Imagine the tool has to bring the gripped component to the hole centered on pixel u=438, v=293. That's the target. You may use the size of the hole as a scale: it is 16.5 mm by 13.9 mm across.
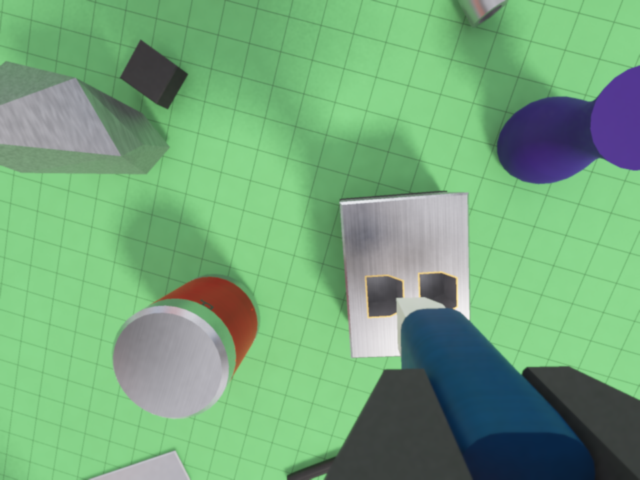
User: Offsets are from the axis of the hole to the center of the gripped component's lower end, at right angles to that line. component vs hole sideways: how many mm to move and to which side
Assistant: 13.9 mm, right

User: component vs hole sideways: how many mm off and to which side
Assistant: 13.9 mm, left

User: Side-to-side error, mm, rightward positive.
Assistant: -13.9 mm
